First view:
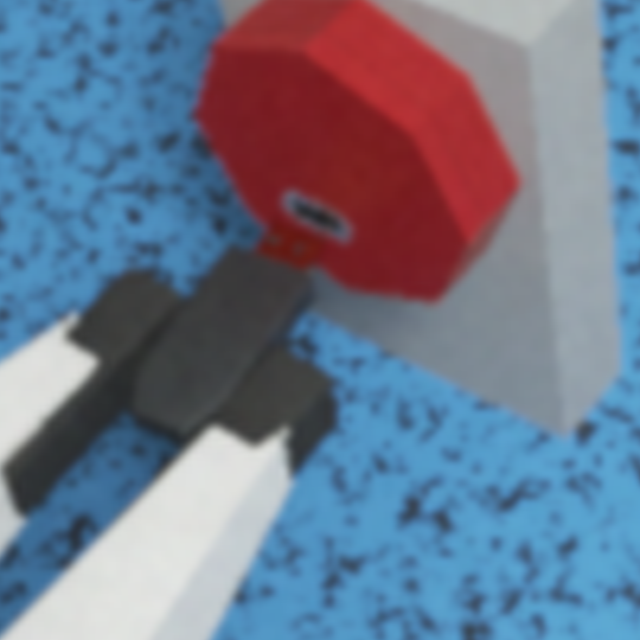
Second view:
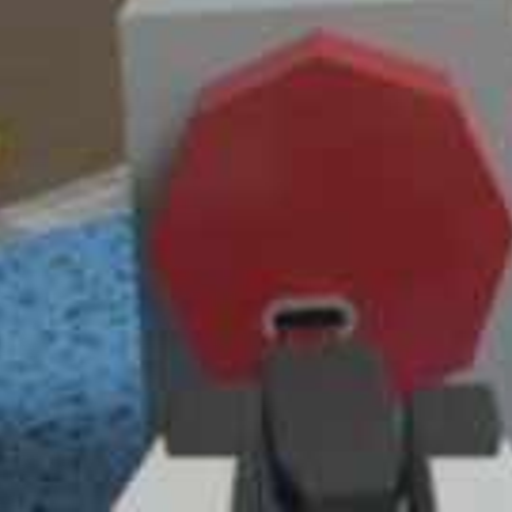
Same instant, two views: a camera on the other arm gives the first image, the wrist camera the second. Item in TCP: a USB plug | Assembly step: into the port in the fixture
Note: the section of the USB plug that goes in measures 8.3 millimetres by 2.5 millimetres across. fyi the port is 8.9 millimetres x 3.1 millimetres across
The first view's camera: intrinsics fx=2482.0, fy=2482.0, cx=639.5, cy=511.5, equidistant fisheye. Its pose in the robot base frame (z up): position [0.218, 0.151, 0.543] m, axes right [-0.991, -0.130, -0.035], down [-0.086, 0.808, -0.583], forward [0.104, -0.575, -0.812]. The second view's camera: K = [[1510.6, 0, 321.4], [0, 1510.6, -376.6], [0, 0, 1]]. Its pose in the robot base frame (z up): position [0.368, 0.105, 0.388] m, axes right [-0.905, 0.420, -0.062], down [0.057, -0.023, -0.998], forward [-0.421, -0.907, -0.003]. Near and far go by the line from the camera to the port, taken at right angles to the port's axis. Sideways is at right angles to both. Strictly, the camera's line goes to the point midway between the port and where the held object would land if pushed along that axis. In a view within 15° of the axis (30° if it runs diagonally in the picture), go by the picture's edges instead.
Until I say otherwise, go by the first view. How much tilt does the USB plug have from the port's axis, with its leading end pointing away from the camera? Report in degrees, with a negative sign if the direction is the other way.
4
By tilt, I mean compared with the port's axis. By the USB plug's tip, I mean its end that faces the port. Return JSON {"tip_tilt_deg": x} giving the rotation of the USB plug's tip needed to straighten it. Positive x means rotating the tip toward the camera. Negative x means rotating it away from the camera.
{"tip_tilt_deg": 4}
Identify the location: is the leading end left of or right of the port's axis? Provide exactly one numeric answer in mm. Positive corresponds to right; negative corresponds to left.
0.0
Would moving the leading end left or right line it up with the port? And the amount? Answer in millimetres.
0.0 mm
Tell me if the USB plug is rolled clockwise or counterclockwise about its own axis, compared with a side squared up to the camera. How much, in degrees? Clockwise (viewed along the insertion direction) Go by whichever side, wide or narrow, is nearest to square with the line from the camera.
Hard to tell from this view: probably between 3° clockwise and 44° counterclockwise. A closer look or another angle would help.
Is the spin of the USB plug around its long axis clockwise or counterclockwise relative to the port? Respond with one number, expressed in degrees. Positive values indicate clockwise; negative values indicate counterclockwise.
3
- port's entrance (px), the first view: x=316, y=215
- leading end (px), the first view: x=299, y=233
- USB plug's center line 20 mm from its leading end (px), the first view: x=221, y=341
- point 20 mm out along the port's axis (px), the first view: x=223, y=315
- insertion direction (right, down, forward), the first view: [0.54, -0.69, 0.48]
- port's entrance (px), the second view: x=309, y=320
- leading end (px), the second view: x=307, y=336
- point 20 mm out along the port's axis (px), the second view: x=306, y=407
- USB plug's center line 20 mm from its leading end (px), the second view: x=328, y=425
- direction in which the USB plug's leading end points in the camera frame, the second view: [-0.12, 0.00, 0.99]
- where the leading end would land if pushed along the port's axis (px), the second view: x=307, y=322
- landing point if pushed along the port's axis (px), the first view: x=315, y=216
